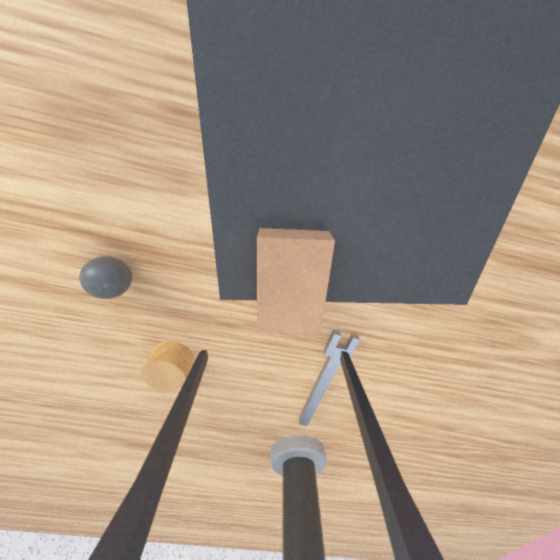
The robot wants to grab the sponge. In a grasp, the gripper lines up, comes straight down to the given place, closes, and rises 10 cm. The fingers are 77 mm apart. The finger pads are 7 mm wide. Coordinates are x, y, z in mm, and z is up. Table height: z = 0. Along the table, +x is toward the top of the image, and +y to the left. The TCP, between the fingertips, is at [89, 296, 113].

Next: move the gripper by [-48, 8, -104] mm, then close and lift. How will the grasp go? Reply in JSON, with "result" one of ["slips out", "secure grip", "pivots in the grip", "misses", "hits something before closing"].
{"result": "hits something before closing"}

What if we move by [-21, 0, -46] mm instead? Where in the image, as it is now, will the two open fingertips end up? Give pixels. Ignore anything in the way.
[227, 330] and [324, 331]

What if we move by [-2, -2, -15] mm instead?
[217, 339] and [337, 341]

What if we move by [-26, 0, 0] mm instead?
[213, 384] and [335, 385]

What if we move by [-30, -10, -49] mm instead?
[241, 336] and [335, 337]

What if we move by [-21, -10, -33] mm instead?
[237, 341] and [341, 342]

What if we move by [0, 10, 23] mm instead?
[174, 388] and [330, 389]

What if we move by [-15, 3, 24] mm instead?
[193, 409] and [341, 410]
